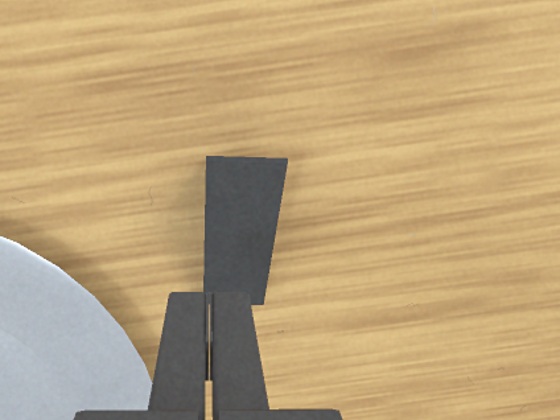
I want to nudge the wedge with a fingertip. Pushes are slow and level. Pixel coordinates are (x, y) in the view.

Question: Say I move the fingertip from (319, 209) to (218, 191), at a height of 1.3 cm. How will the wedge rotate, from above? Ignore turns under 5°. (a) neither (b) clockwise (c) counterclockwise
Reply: c
